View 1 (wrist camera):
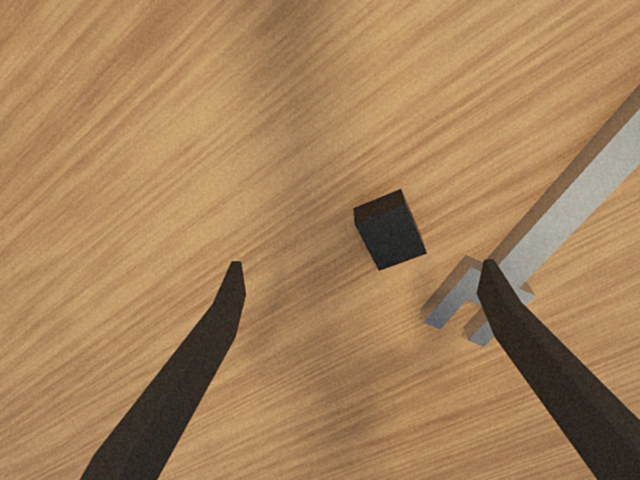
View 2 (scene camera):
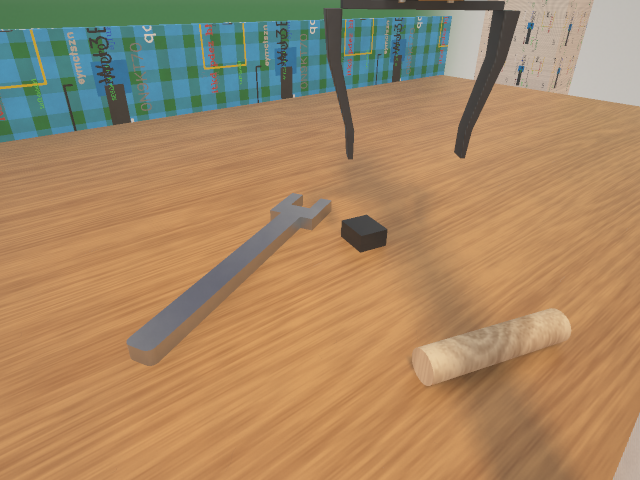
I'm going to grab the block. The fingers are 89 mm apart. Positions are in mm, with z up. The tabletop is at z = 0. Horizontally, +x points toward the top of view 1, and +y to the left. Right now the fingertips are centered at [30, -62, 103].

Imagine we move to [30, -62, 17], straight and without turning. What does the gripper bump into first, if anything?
Nothing
